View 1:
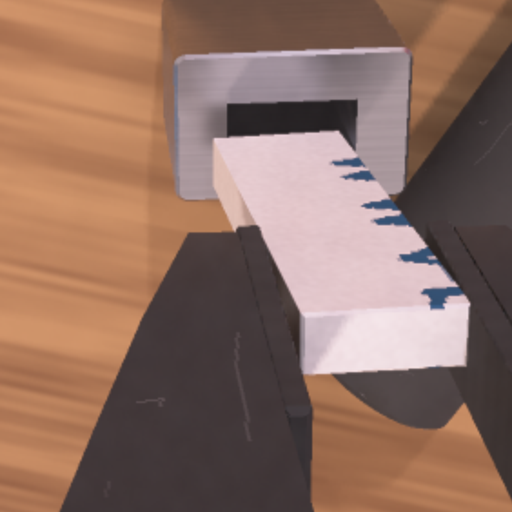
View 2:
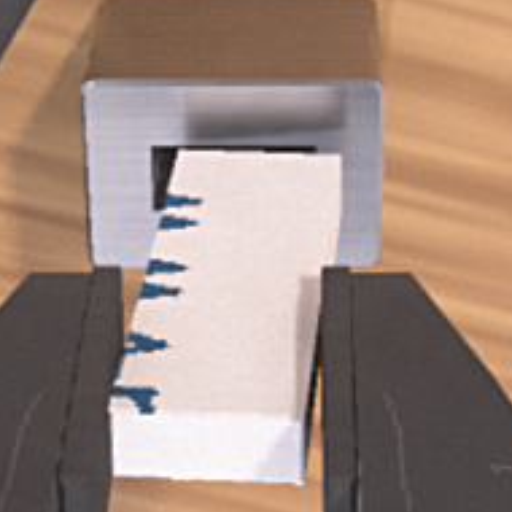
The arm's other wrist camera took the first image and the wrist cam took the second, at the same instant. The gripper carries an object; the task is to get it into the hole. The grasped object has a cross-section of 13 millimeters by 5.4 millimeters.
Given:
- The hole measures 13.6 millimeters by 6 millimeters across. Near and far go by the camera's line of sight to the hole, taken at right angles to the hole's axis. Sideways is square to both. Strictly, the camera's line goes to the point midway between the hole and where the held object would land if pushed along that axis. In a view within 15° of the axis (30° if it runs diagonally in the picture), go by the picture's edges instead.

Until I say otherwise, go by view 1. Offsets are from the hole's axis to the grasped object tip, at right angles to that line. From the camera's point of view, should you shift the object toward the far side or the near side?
The near side

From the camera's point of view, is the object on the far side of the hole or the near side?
The far side

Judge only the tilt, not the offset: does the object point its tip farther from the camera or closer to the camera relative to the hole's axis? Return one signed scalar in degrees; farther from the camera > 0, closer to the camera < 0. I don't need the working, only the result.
1

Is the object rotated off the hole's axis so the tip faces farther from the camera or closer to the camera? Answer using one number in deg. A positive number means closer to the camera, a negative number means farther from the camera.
-1

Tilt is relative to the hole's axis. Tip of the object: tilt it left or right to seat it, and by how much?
Right by 5°

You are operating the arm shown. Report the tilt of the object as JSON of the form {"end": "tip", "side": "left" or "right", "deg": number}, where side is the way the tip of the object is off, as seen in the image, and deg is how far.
{"end": "tip", "side": "left", "deg": 5}

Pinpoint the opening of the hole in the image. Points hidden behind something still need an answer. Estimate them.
(291, 127)

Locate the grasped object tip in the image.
(275, 158)

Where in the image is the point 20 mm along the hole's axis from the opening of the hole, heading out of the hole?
(325, 213)

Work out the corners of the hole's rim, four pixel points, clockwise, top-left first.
(227, 103), (357, 99), (356, 151), (227, 155)

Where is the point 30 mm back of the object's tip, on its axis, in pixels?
(355, 291)

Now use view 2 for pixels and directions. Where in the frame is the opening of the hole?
(233, 178)

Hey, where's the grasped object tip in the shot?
(260, 181)

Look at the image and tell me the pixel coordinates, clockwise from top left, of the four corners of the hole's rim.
(150, 145), (316, 145), (315, 211), (152, 211)

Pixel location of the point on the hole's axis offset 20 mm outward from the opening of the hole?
(226, 289)

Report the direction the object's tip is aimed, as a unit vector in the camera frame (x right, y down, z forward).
[0.08, -0.52, 0.85]

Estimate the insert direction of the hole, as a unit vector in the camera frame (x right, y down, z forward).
[0.00, -0.48, 0.88]

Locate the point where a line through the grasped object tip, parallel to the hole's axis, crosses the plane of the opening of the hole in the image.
(261, 160)

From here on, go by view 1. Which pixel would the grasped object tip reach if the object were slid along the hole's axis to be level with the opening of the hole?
(269, 142)
